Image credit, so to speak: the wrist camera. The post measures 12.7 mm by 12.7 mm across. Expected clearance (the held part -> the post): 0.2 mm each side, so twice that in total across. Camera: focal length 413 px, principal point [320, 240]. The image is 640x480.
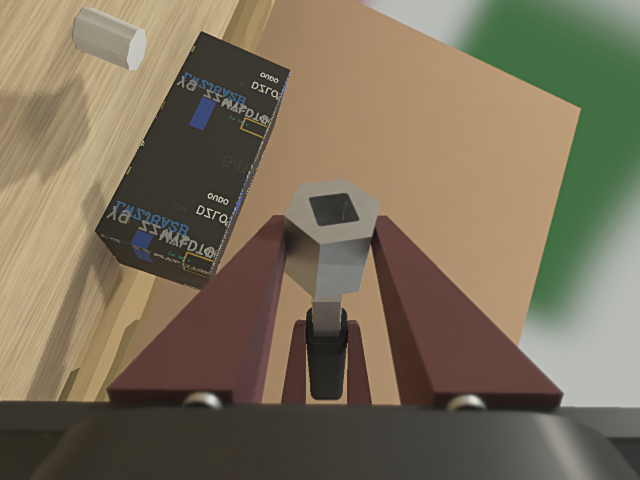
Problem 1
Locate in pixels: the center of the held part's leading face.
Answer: [326, 265]

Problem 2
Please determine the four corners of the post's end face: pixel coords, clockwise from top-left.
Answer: [312, 276], [341, 276], [342, 302], [311, 302]

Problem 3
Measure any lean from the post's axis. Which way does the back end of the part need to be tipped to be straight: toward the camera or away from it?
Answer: The back end needs to be tipped toward the camera.

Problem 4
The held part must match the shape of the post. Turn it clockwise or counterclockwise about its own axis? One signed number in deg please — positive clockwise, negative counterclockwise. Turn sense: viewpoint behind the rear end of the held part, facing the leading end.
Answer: 15

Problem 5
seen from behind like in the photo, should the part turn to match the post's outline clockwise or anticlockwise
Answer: clockwise

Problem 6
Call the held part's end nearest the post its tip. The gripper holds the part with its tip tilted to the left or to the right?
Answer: The tip is tilted to the left.

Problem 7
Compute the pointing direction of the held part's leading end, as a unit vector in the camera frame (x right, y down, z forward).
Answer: [-0.07, 0.67, 0.74]

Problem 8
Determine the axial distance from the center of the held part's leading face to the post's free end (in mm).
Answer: 29.0 mm

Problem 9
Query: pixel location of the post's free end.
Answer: [326, 288]

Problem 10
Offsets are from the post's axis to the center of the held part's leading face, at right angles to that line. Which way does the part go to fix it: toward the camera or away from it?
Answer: Away from the camera, 7.9 mm.

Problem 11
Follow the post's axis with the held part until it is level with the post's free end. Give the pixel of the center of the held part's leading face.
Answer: [326, 305]

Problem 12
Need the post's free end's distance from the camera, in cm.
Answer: 17.6 cm

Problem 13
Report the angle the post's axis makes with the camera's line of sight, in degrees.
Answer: 31°
